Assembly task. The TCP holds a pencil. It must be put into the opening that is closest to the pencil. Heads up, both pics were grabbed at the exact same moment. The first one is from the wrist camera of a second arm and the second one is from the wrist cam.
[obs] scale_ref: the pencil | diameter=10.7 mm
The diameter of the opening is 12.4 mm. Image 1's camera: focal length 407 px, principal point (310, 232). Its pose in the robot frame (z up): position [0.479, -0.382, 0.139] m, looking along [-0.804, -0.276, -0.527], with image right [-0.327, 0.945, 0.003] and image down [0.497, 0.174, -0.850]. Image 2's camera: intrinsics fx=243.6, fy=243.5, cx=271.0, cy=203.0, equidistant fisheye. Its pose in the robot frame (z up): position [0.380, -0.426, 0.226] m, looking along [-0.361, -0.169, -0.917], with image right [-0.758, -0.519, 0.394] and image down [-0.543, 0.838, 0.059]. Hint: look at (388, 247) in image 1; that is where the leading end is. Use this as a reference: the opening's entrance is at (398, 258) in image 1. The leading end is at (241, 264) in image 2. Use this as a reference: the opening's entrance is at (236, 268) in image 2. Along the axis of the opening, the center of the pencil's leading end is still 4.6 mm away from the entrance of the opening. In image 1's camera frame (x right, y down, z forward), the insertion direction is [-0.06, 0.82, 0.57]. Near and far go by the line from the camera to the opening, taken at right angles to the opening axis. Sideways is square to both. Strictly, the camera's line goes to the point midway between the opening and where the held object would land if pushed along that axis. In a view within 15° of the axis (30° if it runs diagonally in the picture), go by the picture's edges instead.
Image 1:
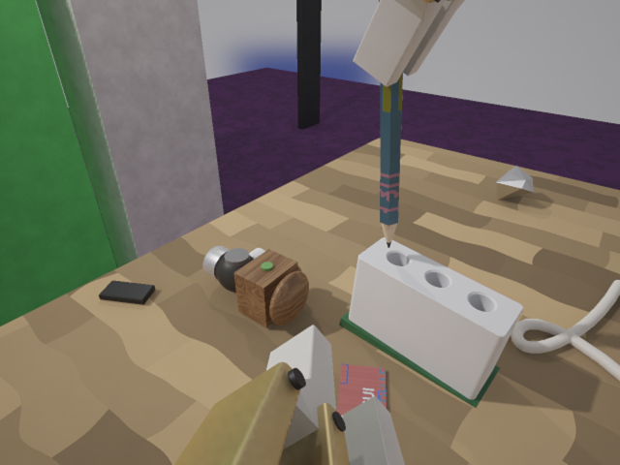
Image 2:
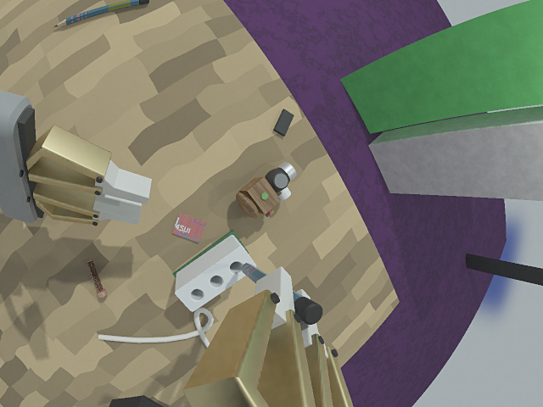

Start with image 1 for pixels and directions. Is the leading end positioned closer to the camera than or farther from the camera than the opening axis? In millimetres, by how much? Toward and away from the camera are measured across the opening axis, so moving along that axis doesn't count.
1.1 mm farther
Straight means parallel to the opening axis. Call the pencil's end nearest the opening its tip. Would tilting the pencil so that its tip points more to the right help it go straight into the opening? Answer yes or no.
no
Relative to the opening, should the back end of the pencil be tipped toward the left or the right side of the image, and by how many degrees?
Toward the right side, 8.5 degrees
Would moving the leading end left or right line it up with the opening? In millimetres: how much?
6.5 mm right
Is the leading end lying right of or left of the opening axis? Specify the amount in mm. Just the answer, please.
6.5 mm left
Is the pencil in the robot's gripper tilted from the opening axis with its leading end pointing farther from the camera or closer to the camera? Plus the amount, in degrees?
3.4 degrees farther
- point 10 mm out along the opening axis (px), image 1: (402, 243)
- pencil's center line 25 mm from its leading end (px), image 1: (389, 209)
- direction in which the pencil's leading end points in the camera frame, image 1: [0.10, 0.81, 0.58]
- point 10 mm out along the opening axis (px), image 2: (238, 271)
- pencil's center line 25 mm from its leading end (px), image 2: (249, 269)
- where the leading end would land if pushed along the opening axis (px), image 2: (240, 262)
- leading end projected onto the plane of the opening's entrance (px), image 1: (387, 254)
